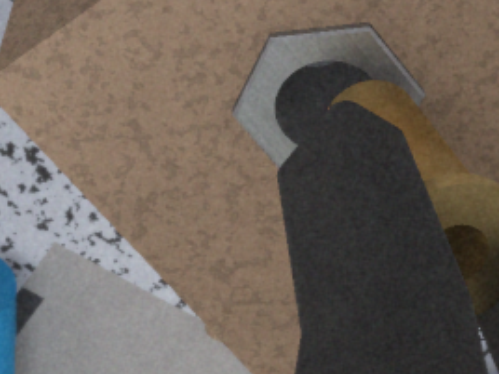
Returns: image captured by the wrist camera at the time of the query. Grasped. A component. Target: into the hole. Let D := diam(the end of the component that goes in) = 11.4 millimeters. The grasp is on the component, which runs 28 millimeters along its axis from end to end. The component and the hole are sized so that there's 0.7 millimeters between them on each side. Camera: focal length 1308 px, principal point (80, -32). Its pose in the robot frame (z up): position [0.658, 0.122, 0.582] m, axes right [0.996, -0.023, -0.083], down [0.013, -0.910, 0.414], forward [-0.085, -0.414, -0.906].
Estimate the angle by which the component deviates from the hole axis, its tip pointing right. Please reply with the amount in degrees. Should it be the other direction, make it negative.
-11

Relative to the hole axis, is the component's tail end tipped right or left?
Right

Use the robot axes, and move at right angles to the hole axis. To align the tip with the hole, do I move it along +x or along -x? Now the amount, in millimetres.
4.4 mm -x

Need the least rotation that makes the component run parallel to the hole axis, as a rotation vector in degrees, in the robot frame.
[5, -10, 0]

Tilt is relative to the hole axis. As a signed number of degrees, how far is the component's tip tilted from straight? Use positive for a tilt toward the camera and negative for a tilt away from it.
-2°

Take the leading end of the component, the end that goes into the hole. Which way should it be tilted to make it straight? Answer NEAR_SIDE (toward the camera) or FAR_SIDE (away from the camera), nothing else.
NEAR_SIDE

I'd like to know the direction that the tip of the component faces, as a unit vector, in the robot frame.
[-0.18, -0.08, -0.98]

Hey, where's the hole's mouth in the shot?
(328, 107)

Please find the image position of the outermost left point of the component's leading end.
(323, 137)

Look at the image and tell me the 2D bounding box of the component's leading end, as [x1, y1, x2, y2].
[322, 80, 417, 167]

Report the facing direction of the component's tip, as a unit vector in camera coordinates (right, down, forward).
[-0.10, -0.34, 0.94]

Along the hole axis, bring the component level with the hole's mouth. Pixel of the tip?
(365, 104)
